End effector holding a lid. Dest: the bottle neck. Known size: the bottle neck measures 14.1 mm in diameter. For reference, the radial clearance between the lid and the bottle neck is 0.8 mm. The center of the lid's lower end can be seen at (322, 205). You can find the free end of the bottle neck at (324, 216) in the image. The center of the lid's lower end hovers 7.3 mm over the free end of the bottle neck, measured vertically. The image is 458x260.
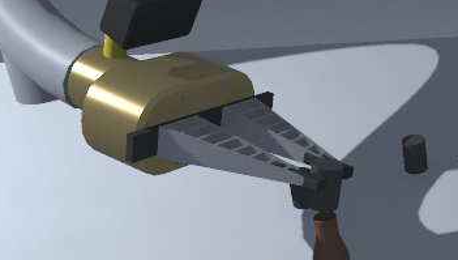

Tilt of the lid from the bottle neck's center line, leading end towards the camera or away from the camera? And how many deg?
3.3 degrees towards
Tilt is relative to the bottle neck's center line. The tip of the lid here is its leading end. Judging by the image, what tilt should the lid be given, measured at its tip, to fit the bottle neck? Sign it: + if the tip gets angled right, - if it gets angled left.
14.5°
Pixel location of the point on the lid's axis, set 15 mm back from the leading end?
(325, 182)
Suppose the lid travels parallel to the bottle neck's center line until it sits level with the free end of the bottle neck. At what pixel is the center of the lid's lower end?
(323, 215)
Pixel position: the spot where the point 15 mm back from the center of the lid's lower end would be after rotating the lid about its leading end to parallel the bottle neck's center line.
(318, 183)
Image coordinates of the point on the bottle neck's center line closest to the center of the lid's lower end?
(323, 206)
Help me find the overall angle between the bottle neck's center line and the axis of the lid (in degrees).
14.9
